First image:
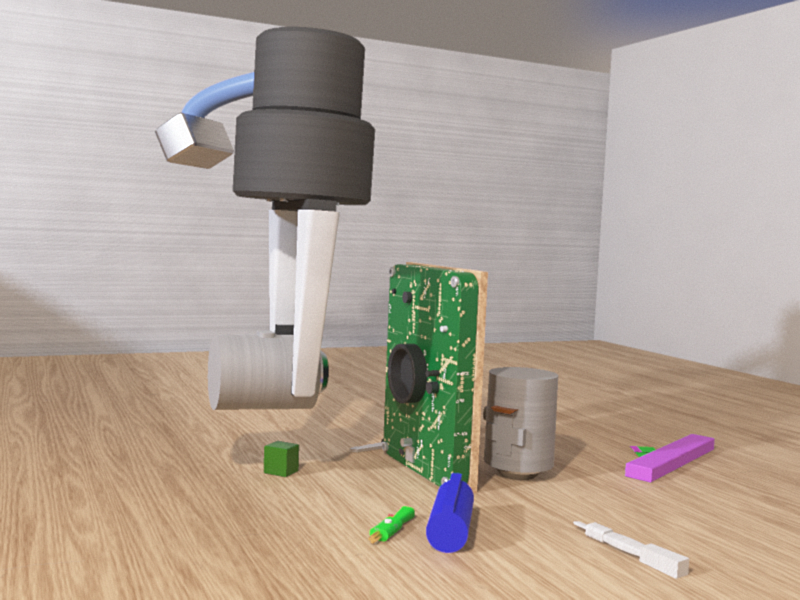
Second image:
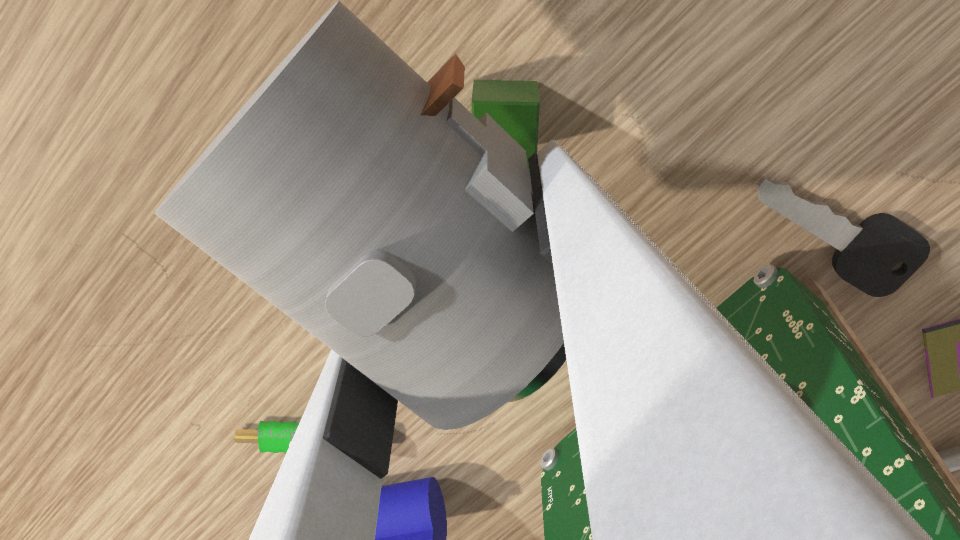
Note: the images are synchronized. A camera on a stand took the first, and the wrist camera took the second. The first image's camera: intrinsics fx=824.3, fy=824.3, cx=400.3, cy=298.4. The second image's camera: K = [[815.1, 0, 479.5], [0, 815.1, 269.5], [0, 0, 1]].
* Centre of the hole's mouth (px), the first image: (400, 373)
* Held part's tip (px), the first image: (323, 371)
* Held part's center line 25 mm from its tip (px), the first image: (283, 371)
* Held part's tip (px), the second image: (535, 350)
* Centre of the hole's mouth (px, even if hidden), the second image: (688, 494)
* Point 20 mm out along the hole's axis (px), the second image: (620, 445)
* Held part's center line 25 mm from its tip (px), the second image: (438, 268)
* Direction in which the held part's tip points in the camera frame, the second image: [0.71, 0.61, 0.35]
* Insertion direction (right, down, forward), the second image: [0.76, 0.57, 0.30]
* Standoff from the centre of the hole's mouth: 50 mm
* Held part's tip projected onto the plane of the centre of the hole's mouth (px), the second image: (715, 482)
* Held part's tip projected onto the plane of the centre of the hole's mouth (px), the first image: (395, 368)

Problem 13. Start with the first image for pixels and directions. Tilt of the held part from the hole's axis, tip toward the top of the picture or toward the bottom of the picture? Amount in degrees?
Down, 3 degrees

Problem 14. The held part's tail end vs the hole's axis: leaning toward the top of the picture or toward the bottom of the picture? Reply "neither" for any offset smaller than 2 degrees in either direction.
Up

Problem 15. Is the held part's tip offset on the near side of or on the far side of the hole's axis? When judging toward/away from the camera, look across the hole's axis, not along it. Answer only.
Far side

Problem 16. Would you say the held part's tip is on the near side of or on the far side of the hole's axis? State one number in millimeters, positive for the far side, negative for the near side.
+6

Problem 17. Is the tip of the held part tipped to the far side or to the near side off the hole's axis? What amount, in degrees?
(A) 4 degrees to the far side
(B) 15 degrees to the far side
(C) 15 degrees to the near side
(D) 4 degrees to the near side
D

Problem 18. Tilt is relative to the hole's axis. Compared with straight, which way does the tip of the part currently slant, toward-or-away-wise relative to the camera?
Toward the camera

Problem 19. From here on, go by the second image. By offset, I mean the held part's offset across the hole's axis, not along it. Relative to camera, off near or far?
Near

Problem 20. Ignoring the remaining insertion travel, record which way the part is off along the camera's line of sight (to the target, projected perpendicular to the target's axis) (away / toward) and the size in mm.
Toward, 5 mm
